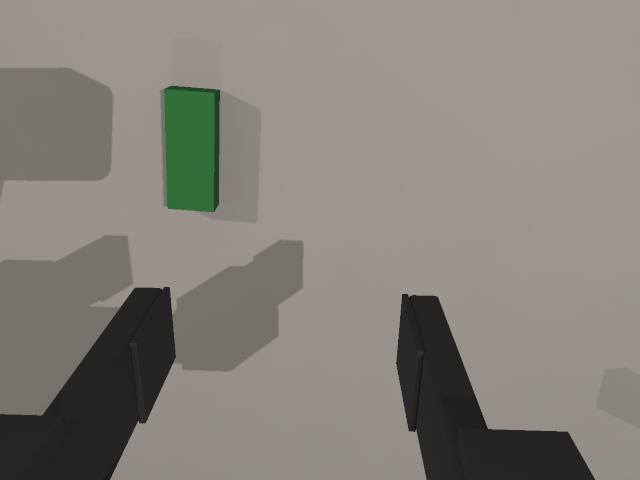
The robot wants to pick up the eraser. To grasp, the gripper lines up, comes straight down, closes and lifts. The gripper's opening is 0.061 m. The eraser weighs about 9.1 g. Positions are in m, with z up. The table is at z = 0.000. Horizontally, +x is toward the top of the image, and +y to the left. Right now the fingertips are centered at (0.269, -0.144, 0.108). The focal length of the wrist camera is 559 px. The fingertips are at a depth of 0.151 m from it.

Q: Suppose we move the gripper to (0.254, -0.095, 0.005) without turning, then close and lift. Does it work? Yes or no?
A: No
